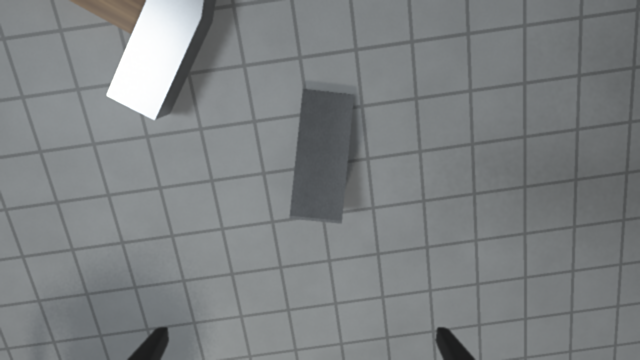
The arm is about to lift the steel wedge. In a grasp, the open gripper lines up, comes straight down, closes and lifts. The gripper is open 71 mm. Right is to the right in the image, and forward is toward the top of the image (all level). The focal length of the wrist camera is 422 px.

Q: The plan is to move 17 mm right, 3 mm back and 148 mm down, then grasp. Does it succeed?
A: No

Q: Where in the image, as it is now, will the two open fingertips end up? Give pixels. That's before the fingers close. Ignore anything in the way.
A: (275, 185) and (391, 186)

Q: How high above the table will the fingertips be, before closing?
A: 40 mm
